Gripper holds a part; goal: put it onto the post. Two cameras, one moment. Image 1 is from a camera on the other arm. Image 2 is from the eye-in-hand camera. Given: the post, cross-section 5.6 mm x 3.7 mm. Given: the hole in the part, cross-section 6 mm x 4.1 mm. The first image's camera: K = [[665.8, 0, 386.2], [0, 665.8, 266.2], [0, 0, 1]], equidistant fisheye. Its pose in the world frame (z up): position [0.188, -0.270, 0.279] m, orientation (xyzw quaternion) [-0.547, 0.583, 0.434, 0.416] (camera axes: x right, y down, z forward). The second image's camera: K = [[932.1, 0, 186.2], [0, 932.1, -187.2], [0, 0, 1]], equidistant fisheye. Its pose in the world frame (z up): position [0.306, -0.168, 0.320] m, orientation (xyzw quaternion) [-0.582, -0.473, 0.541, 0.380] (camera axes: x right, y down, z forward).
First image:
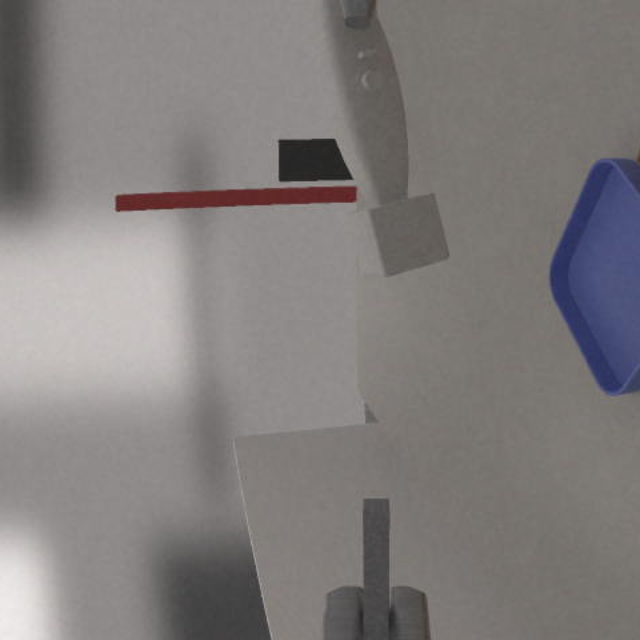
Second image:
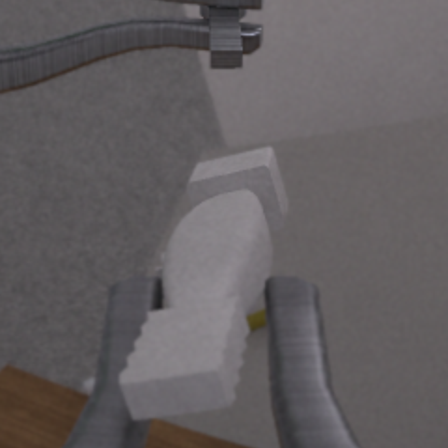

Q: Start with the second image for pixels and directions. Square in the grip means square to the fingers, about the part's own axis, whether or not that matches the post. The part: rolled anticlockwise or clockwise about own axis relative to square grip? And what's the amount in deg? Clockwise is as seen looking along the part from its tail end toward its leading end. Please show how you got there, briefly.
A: Across its leading end, its midline runs from [203, 192] to [281, 175]
Square in the fingers, that would run from [202, 182] to [282, 185]
So it's rolled about 16° anticlockwise
Final answer: 16° anticlockwise
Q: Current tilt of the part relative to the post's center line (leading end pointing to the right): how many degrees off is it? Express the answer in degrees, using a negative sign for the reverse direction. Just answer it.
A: 7
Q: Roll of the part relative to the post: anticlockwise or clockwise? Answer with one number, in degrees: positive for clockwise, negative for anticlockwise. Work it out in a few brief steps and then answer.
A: Across its leading end, its midline runs from [203, 192] to [281, 175]
Matched to the post, that would run from [202, 182] to [282, 186]
So it's rolled about 17° anticlockwise
Final answer: -17
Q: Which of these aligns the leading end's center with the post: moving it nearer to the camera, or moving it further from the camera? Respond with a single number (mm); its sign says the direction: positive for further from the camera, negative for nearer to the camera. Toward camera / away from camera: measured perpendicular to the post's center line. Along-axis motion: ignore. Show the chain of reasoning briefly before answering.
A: The second image: leading end at [242, 184], post at [226, 59]
The first image: leading end at [404, 266], post at [376, 505]
Let g be the gap along the axis, d the offset away from the second image's camera, and s the offset to the right in the second image
s ≈ 1.3 mm
In the second image it looks 18.4 mm out along the axis: 0.45 g + 0.89 d - 0.01 s = 18.4
In the first image it looks 32.0 mm out along the axis: 0.95 g + 0.02 d + 0.32 s = 32.0
Solving: g = 33.2 mm, d = 3.9 mm
Final answer: -3.9
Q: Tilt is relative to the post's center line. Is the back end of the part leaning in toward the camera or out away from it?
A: toward
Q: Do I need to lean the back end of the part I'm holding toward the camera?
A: No.
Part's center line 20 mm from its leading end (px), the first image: [368, 124]
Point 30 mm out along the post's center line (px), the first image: [377, 290]
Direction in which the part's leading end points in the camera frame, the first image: [0.24, 0.96, 0.12]
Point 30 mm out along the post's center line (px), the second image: [230, 151]
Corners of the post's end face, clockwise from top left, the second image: [210, 50], [242, 49], [242, 68], [210, 68]
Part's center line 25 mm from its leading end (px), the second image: [220, 253]
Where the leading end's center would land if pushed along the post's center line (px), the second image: [235, 77]
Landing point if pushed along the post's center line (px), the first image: [402, 501]
